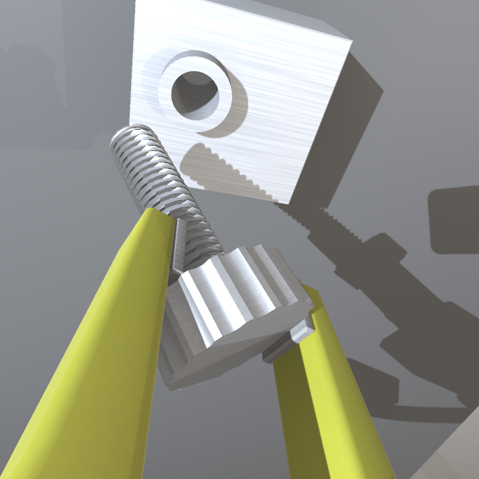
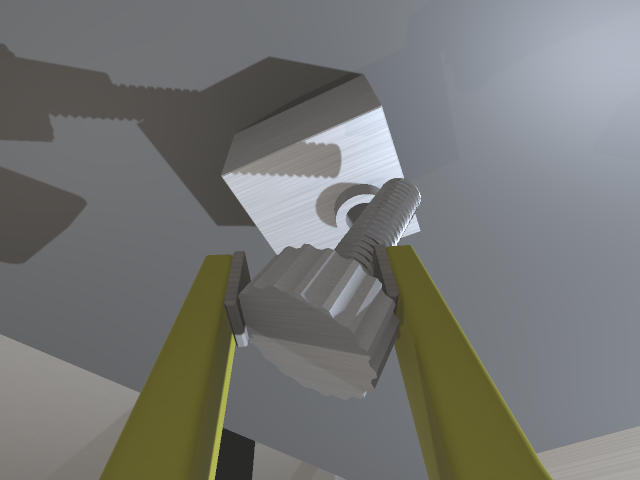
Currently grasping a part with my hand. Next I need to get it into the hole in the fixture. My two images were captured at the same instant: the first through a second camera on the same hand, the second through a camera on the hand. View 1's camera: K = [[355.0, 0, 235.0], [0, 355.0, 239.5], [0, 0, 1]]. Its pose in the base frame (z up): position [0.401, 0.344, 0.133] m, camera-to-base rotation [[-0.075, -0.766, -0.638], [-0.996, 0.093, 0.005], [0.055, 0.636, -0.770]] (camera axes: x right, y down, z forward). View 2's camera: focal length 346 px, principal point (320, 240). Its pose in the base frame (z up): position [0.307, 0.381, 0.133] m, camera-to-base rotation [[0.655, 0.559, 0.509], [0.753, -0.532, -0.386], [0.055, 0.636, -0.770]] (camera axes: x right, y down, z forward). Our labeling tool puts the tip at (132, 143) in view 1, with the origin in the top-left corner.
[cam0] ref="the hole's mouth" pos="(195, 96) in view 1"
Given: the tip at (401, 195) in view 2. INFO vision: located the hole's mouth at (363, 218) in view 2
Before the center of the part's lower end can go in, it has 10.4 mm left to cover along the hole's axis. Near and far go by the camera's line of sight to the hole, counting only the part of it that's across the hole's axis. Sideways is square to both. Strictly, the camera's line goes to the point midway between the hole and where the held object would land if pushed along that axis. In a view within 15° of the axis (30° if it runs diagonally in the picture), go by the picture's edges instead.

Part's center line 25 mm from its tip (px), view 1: (173, 218)
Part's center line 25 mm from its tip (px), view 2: (367, 246)
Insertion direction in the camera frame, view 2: [-0.06, -0.64, 0.77]
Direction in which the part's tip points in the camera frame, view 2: [0.48, -0.57, 0.67]
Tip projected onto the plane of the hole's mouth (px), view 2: (393, 177)
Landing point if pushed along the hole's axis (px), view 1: (139, 126)

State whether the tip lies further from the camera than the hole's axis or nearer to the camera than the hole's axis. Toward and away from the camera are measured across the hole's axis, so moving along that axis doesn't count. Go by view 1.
Further

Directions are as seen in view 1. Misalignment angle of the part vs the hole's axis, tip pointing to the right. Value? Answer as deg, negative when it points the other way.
-31

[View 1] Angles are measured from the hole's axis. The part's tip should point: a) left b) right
b

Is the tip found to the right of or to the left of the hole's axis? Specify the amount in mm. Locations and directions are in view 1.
11.7 mm left

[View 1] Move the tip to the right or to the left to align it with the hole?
Right

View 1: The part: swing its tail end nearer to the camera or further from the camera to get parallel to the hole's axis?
Nearer

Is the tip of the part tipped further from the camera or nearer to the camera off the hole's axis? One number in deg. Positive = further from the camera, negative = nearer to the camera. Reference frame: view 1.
-9

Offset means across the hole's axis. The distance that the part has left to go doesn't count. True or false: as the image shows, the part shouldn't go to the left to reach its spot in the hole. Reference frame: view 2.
False

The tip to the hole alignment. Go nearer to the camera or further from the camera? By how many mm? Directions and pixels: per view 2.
11.2 mm further
